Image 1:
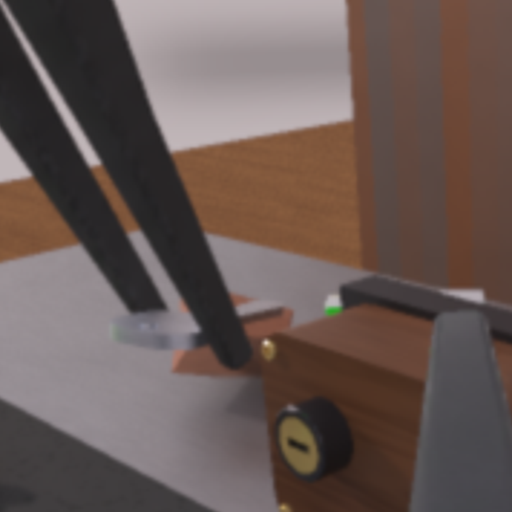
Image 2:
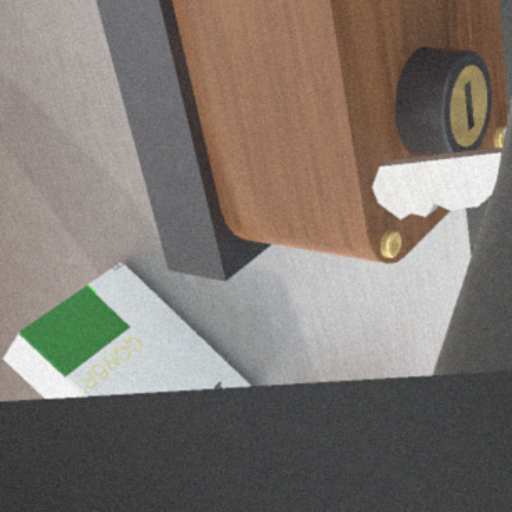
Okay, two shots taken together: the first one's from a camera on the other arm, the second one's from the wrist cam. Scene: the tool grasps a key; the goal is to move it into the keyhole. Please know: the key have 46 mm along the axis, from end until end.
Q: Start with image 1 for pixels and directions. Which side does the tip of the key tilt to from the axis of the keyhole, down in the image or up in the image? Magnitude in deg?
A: down, 1 degree
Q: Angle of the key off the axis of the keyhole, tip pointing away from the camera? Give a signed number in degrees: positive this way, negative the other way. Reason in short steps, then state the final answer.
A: If it were straight, the key would be seen about 56° from end-on
It's seen about 37° from end-on
Its tail end leans 56 - 37 = 19° closer to the camera, so its tip points farther from the camera
So: 19
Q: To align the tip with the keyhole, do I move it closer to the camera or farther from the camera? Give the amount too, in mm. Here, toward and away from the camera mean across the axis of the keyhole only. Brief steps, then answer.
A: Image 1: tip at (276, 306), keyhole at (298, 445)
Image 2: tip at (380, 192), keyhole at (469, 106)
Let g be the gap along the axis, d the offset away from image 1's camera, and s the offset downward in image 1
s ≈ -32.1 mm
In image 1 it looks -7.2 mm out along the axis: 0.84 g + 0.54 d + 0.04 s = -7.2
In image 2 it looks 13.5 mm across the axis (down is positive): 0.65 d - 0.76 s = 13.5
Solving: g = 3.7 mm, d = -16.8 mm
So: farther, 16.8 mm
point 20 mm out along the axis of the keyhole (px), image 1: (230, 473)
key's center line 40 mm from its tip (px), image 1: (154, 333)
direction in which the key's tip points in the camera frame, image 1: [0.44, -0.22, 0.87]
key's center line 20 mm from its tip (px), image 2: (487, 181)
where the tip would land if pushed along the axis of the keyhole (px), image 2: (356, 188)
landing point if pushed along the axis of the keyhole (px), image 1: (289, 302)
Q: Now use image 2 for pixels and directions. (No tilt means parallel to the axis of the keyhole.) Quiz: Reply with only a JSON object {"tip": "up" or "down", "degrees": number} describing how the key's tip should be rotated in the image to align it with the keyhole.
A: {"tip": "up", "degrees": 11}
